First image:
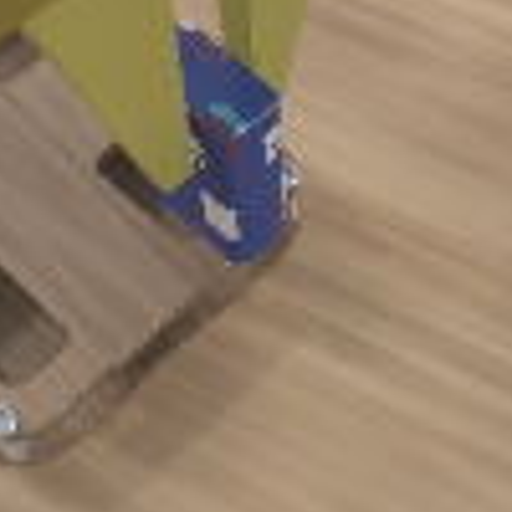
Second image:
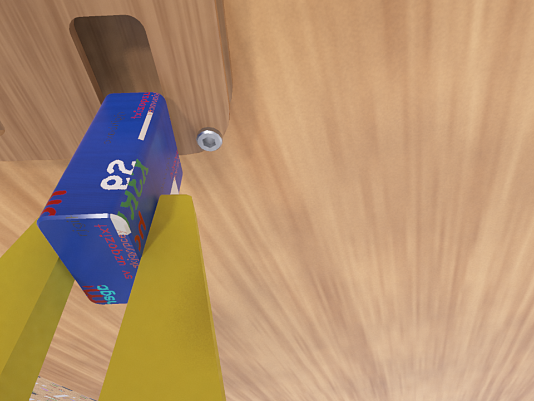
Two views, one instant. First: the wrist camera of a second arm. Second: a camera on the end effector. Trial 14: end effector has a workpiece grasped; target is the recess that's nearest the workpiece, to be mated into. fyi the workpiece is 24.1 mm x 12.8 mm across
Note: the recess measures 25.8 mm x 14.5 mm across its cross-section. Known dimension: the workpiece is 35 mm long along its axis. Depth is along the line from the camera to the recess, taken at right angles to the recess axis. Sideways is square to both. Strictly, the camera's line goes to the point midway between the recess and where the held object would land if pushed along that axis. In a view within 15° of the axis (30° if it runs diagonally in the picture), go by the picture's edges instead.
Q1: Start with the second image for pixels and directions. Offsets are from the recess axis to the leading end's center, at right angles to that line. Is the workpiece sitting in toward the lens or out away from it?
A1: out
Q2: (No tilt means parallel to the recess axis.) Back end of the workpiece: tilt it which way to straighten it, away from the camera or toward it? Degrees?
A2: Away from the camera, 3°
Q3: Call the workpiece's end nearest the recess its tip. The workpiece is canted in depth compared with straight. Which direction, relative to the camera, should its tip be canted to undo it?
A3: Toward the camera
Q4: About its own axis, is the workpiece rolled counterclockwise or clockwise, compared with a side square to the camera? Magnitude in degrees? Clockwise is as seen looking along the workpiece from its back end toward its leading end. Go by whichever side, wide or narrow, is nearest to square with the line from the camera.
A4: Counterclockwise, 28°
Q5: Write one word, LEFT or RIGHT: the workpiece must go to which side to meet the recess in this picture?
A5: LEFT
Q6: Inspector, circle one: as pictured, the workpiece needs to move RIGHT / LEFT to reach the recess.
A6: Left
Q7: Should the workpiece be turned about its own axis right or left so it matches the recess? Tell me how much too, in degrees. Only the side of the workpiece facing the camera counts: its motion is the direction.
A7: Left, 2°
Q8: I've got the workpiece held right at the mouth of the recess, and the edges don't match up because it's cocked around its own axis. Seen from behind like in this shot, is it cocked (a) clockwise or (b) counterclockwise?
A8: a
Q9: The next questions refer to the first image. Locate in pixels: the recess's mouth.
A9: (164, 180)
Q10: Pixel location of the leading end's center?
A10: (219, 208)
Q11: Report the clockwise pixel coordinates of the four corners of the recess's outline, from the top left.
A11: (87, 163), (146, 117), (242, 197), (183, 247)
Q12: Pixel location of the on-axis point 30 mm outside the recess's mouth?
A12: (142, 78)
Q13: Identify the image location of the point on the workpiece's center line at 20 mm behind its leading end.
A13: (209, 138)
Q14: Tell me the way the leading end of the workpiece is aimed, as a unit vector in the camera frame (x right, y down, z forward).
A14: [0.02, 0.50, 0.87]
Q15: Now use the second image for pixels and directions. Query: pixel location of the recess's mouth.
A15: (124, 80)
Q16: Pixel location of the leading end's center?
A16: (147, 139)
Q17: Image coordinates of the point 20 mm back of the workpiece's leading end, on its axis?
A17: (126, 200)
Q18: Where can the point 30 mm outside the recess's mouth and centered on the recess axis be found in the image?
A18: (73, 179)
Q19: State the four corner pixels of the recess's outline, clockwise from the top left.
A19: (63, 17), (140, 13), (173, 129), (112, 131)
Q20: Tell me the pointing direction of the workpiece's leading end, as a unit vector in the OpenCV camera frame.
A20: [-0.04, -0.70, 0.71]
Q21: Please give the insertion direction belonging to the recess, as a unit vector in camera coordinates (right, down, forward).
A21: [0.00, -0.73, 0.68]
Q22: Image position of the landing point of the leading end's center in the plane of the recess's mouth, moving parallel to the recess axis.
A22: (150, 131)
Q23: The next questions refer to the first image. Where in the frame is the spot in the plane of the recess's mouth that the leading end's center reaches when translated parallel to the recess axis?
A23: (221, 217)
